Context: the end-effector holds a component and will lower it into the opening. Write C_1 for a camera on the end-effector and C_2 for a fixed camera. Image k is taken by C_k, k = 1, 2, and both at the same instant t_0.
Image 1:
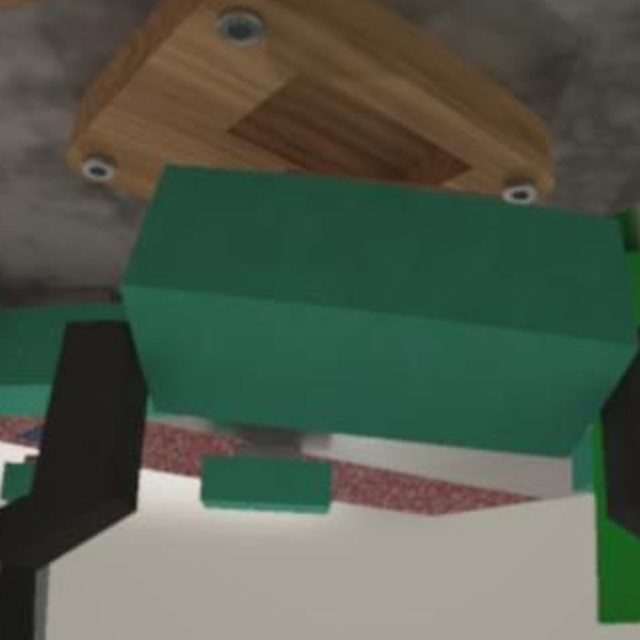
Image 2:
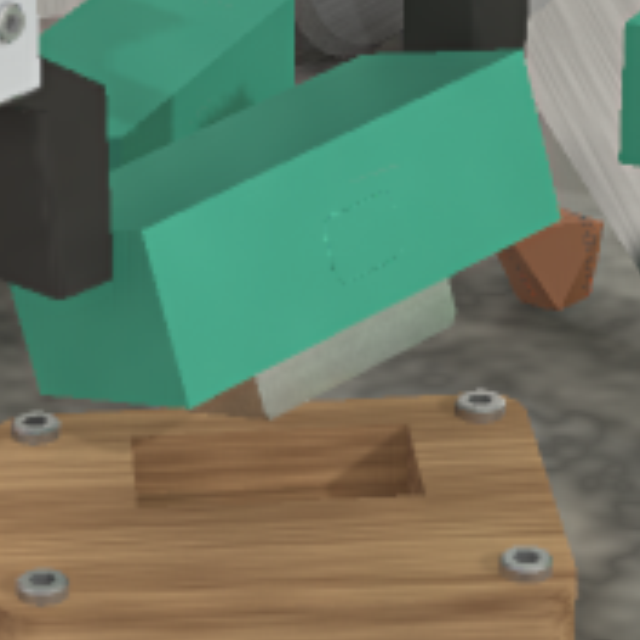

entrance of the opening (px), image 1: (352, 148)
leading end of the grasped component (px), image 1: (387, 220)
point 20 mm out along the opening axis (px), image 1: (347, 268)
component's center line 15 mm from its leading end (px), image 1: (379, 300)
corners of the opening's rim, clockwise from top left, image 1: (224, 132), (305, 68), (474, 167), (389, 210)
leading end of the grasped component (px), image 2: (318, 368)
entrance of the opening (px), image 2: (274, 465)
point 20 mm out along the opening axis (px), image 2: (273, 307)
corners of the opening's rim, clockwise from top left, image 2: (130, 436), (407, 423), (425, 495), (137, 508)
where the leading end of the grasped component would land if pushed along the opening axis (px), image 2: (318, 455)
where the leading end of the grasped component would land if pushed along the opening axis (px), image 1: (388, 156)
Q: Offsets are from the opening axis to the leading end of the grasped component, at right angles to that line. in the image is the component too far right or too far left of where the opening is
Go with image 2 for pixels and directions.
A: too far right
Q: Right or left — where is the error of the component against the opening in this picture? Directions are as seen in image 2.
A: Right
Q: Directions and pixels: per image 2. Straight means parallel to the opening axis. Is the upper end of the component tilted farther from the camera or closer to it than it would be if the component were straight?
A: farther
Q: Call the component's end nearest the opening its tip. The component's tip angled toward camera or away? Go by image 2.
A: toward
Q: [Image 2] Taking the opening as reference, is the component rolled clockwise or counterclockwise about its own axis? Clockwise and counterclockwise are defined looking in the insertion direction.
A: counterclockwise
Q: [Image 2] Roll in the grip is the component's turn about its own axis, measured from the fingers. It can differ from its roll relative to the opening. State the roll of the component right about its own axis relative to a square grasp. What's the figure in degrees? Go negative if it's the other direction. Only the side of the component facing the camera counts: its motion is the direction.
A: -5
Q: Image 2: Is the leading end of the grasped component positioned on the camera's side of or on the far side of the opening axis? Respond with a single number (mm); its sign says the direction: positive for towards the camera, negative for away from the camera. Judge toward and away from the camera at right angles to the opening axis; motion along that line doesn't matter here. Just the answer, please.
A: -2.4
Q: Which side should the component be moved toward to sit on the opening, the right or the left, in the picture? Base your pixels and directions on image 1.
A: left
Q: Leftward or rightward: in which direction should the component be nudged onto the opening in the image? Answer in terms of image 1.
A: Leftward
